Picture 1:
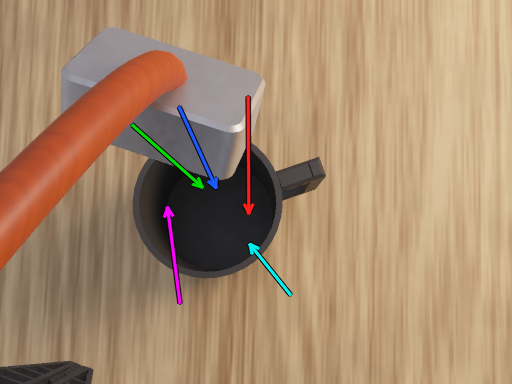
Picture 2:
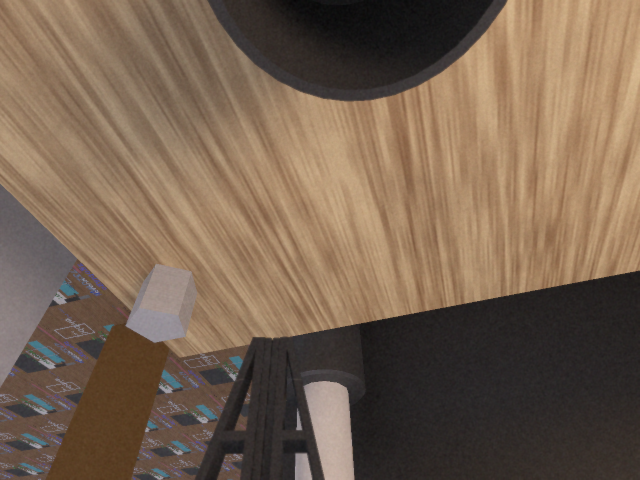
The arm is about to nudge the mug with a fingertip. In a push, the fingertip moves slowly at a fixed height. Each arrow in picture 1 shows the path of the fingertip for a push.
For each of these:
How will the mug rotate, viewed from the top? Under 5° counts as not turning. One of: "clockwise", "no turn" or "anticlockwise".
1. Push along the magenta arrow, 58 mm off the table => clockwise
